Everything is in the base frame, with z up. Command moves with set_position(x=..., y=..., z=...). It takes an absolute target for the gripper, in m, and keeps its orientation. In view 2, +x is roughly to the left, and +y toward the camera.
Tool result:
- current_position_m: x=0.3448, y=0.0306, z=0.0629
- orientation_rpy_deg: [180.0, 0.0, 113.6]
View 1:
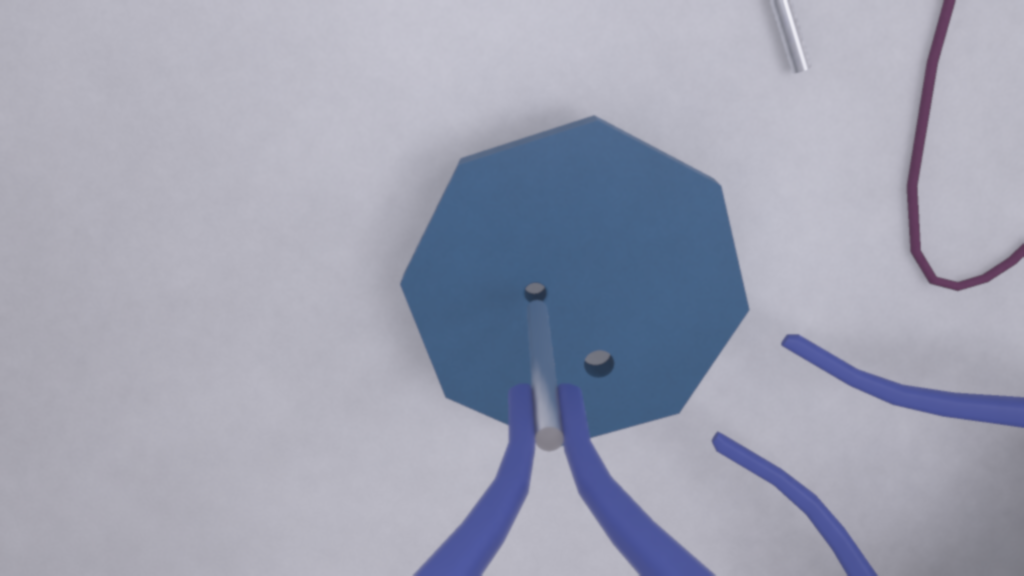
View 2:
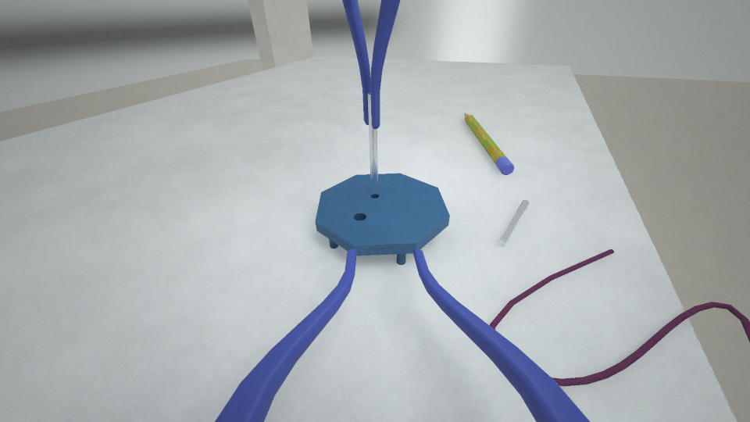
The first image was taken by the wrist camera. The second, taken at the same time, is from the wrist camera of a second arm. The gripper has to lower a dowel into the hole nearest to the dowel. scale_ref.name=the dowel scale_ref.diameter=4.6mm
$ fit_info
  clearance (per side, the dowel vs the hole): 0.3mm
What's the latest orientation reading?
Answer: [180.0, 0.0, 113.6]
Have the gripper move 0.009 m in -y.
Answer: set_position(x=0.3448, y=0.0216, z=0.0629)
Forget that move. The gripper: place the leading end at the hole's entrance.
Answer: set_position(x=0.3448, y=0.0306, z=0.0537)
